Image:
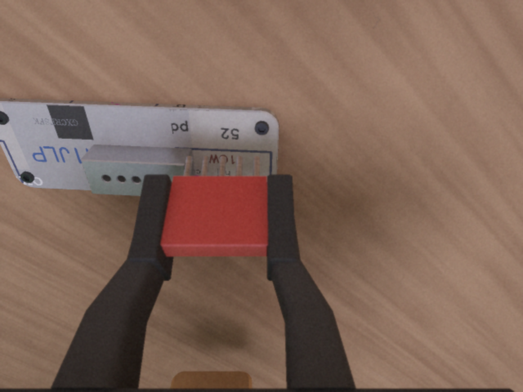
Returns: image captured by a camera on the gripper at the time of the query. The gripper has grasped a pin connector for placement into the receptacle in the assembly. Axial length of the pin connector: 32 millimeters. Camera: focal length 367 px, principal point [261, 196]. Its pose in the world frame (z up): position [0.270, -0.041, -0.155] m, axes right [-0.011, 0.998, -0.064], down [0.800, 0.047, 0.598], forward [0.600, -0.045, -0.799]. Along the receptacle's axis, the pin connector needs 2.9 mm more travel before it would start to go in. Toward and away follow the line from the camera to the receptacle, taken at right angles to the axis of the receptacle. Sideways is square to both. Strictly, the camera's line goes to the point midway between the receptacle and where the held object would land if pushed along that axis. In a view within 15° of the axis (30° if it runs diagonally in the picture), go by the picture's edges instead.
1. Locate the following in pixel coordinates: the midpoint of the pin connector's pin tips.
[223, 158]
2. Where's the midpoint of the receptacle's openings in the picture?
[136, 180]
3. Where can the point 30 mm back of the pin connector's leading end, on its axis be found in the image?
[215, 245]
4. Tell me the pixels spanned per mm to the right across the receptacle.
3.1
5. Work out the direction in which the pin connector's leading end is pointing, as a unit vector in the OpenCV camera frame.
[0.00, -0.80, 0.59]
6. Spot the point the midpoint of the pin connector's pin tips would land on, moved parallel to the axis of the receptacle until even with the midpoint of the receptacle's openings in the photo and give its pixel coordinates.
[224, 153]
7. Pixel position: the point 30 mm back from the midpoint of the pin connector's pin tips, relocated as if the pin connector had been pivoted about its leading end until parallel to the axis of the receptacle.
[204, 222]
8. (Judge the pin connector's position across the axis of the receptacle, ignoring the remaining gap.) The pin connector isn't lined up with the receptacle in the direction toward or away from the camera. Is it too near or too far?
Too near
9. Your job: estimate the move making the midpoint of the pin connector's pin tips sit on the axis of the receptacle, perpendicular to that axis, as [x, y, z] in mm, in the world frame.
[11.7, -30.2, 0.0]
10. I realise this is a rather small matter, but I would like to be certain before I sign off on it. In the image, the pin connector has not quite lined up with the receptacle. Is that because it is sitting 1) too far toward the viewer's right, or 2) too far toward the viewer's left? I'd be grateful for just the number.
1
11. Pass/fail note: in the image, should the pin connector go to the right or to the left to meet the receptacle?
To the left
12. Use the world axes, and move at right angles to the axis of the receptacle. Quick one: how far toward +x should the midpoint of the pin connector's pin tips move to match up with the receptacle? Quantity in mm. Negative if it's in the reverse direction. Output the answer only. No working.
11.7
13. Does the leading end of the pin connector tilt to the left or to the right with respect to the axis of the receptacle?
Left
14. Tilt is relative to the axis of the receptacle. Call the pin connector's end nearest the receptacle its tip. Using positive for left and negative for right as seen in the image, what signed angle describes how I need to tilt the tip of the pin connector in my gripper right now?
-10.8°
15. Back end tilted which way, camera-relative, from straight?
Away from the camera.
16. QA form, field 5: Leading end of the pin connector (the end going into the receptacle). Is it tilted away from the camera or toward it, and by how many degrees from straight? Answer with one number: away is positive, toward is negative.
-13.3°
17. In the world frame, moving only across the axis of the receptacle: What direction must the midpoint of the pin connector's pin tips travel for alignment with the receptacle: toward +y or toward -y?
-y
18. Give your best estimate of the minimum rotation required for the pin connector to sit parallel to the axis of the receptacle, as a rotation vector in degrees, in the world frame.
[4, -17, 0]
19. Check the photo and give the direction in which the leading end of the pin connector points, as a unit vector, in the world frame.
[-0.29, -0.06, -0.96]
